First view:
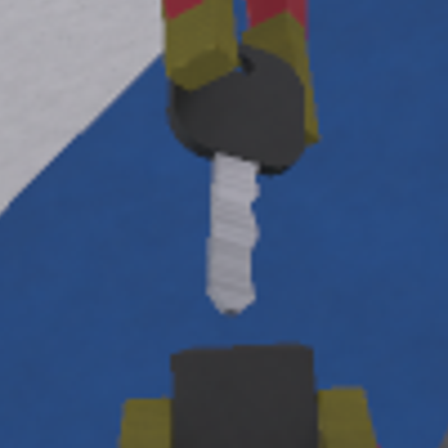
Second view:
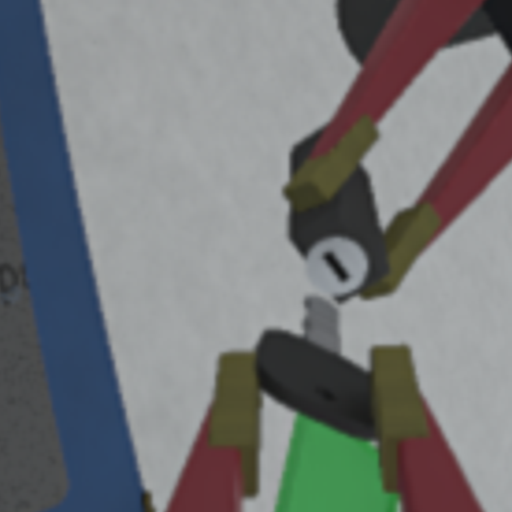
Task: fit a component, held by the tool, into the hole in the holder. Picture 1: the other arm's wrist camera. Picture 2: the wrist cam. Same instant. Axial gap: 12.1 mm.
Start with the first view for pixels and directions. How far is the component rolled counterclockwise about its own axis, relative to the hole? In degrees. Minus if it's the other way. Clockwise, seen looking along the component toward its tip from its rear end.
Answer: 28
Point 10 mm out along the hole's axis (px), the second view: [337, 284]
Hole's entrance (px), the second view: [336, 266]

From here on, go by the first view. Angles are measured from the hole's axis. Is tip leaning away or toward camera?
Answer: away

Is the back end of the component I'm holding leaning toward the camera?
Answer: Yes.
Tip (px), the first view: [231, 312]
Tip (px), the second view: [320, 301]

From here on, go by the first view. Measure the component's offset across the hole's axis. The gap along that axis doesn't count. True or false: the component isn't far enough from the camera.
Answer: False

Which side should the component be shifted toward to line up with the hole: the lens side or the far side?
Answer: the lens side
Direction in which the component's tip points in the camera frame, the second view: [0.00, -0.37, 0.93]
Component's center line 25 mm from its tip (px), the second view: [320, 346]
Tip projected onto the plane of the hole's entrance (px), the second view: [319, 279]
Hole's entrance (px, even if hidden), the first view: [235, 367]
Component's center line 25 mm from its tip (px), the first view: [235, 180]
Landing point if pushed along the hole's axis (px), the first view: [234, 381]
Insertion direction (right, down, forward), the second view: [-0.02, -0.43, 0.90]

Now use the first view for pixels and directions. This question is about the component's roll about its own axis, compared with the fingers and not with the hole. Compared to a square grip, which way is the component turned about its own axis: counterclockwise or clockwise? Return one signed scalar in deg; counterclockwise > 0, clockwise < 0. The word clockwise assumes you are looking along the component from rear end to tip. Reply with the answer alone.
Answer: -30

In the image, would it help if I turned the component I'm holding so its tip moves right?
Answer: Yes

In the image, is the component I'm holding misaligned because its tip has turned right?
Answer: No
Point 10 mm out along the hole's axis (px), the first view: [233, 309]
